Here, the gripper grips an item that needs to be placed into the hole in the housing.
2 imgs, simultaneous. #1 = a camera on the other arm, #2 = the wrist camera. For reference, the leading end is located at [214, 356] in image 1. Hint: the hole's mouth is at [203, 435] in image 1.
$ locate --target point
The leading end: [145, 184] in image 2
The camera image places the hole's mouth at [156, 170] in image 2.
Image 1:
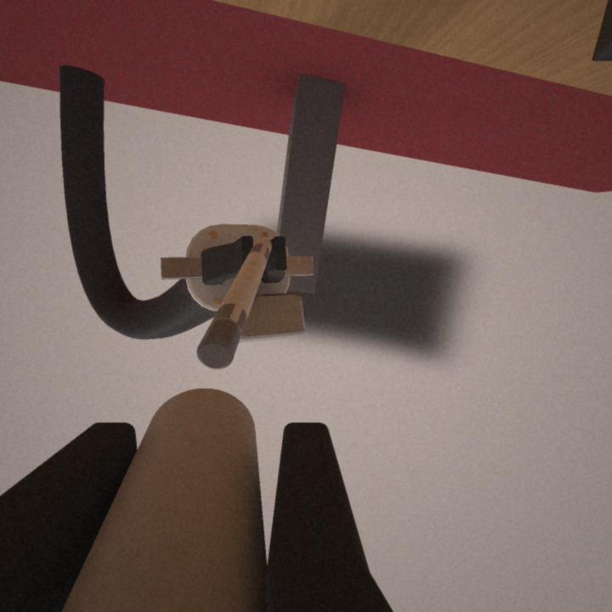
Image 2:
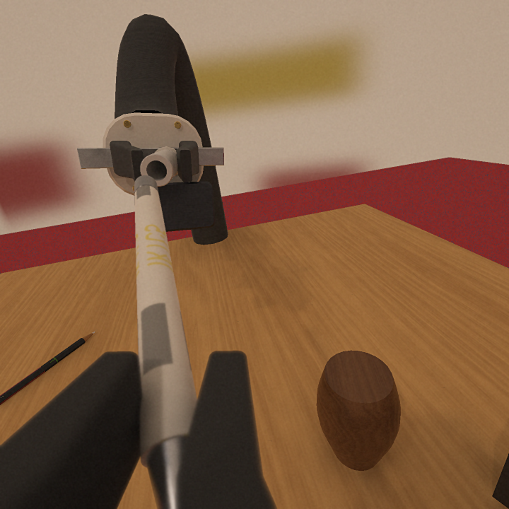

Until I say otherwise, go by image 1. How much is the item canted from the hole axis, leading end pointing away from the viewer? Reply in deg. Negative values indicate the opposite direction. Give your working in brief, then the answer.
Leading end at [214, 356]
50 mm back along its center line: [247, 282]
If it were straight, that would be at [223, 310]
The difference has a component of 33.4 px toward the viewer
At about 2.7 px/mm, that's 33.4 / 2.7 = 12.4 mm
Its tail end leans asin(12.4 / 50) = 14° that way, so its leading end points away from the viewer
Final answer: 14

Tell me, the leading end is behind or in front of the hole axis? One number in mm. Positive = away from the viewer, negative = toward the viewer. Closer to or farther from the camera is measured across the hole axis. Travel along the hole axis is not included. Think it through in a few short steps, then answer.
Leading end at [214, 356], hole at [203, 435]
Gap along the axis ≈ 30.2 mm
Pushed straight in, it lands at [201, 422]
Its miss has a component of 12.8 px toward the viewer
Scale that way ≈ 6.12 px/mm
Offset = 12.8 / 6.12 = 2.1 mm
Final answer: -2.1

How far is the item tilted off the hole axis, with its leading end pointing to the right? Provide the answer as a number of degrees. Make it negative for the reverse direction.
-7
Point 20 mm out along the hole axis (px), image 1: [212, 382]
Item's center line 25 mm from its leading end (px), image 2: [148, 211]
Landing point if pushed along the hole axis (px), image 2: [156, 175]

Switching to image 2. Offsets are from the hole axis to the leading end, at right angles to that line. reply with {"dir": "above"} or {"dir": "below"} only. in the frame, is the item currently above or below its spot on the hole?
{"dir": "below"}

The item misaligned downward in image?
Yes
